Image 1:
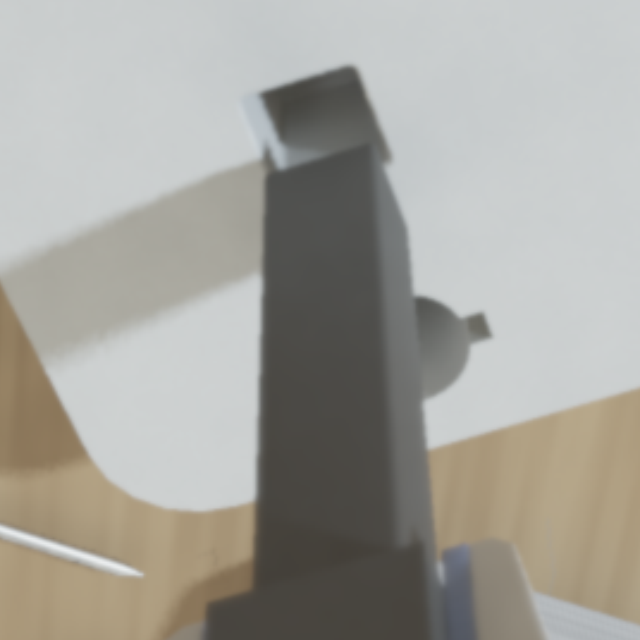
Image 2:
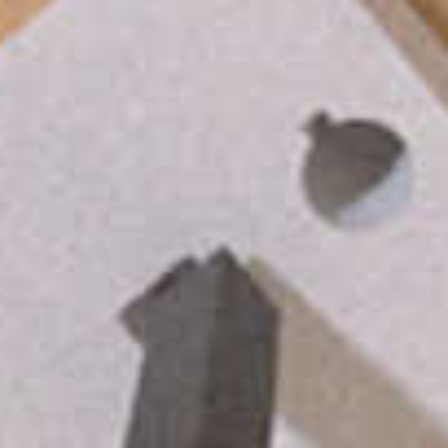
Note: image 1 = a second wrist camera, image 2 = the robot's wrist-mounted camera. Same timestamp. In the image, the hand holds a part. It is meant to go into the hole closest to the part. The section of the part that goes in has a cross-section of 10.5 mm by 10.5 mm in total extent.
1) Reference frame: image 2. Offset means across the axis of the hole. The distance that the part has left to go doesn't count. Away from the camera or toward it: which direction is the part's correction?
Away from the camera.
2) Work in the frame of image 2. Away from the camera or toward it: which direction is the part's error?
Toward the camera.
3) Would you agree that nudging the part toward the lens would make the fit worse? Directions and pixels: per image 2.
Yes
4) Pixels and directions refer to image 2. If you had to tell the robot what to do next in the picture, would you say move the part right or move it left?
I'd say move it left.
